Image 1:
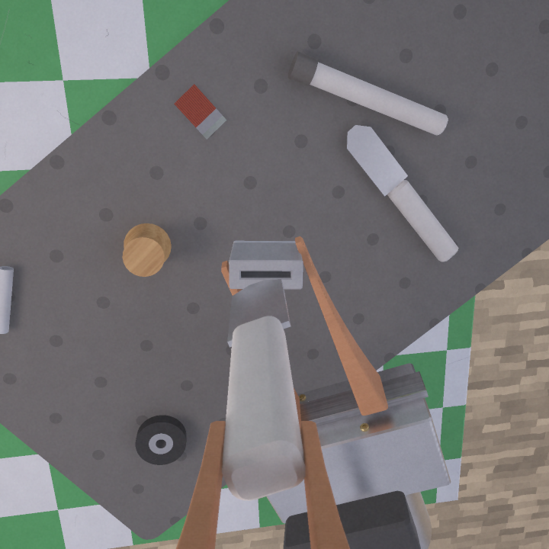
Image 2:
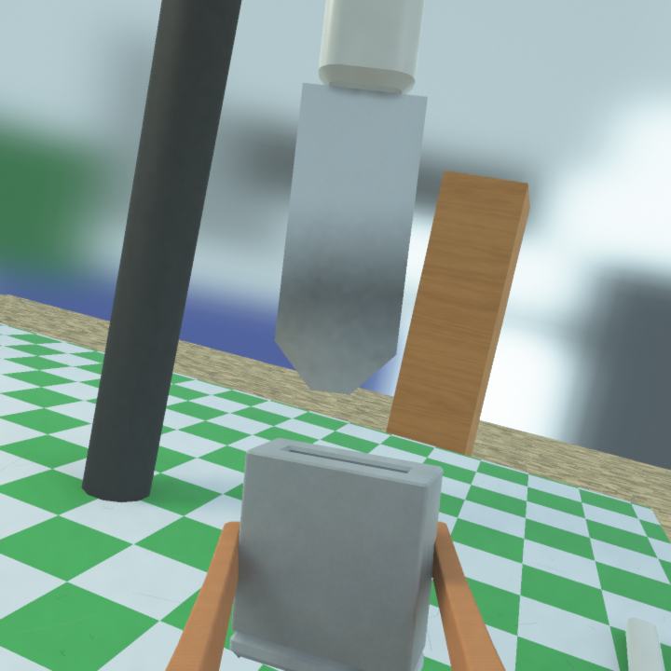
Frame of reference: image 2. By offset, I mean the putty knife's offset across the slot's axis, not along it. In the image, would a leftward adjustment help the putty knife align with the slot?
No
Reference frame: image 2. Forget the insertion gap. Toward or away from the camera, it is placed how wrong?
Too far away from the camera
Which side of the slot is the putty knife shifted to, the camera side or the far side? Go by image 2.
The far side, 1.0 mm.
